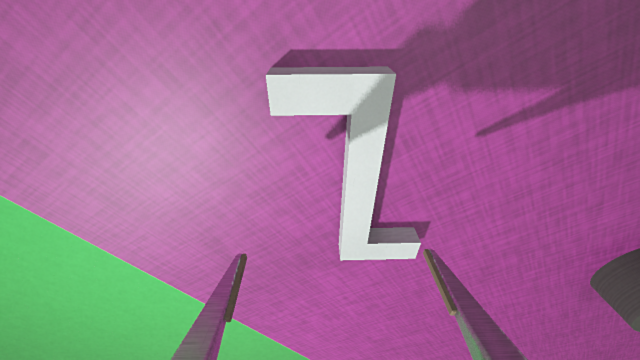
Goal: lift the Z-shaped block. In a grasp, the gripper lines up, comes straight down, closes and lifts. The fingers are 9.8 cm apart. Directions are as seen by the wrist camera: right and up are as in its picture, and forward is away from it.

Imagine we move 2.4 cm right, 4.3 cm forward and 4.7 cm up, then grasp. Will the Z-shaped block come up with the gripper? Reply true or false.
true

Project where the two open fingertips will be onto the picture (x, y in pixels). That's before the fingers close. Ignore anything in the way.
(297, 172) and (431, 169)

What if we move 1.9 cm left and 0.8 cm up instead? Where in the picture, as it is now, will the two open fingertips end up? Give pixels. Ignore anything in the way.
(213, 240) and (389, 236)

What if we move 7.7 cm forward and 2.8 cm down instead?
(273, 259) and (385, 256)
